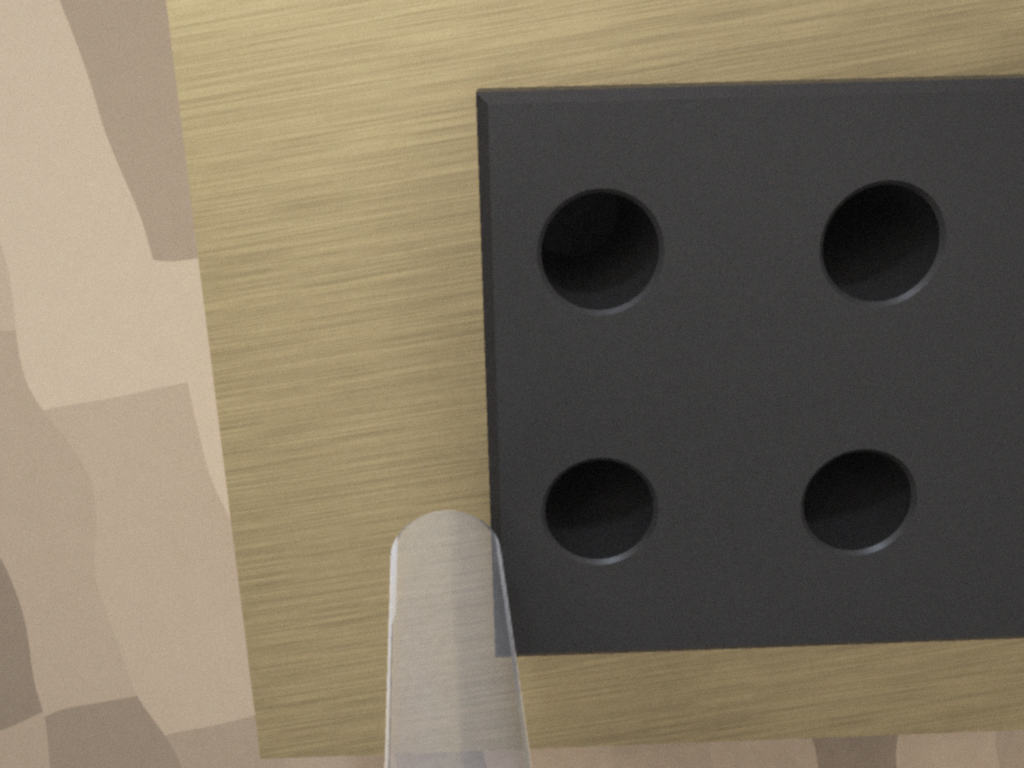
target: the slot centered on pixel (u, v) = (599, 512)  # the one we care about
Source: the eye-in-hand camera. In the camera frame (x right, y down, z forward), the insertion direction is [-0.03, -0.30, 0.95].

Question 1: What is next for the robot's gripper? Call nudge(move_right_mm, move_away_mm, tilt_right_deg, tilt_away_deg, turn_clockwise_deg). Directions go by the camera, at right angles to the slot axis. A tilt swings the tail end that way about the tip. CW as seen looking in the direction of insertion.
nudge(17.6, 0.1, -3, -9, 0)
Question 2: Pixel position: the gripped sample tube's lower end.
x=445, y=551
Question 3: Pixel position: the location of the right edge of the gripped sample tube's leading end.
x=494, y=545
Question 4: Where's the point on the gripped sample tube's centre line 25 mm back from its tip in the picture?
x=455, y=725
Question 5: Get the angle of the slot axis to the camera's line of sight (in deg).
26 degrees
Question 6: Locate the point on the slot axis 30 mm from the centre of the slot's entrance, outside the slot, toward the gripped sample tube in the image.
x=639, y=662
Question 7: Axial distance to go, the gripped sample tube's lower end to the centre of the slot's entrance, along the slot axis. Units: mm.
6.6 mm
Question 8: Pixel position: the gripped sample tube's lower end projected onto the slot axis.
x=606, y=538
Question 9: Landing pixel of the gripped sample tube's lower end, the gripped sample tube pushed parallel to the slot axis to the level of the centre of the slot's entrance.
x=448, y=524
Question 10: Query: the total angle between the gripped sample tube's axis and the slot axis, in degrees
10 degrees
